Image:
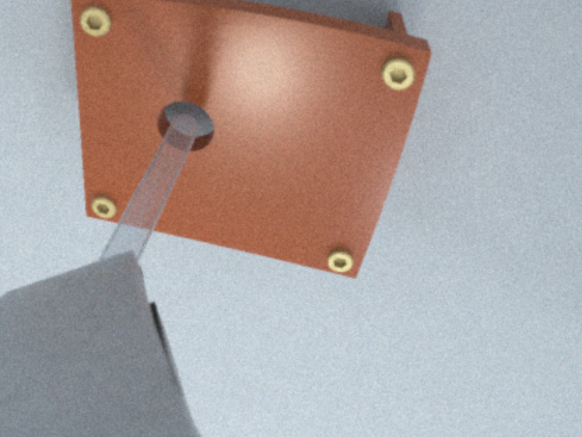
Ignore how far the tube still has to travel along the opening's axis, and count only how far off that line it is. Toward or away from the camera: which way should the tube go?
Away from the camera
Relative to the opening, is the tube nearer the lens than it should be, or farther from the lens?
Nearer
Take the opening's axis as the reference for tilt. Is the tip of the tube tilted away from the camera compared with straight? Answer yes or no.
yes
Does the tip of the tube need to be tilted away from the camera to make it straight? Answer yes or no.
no
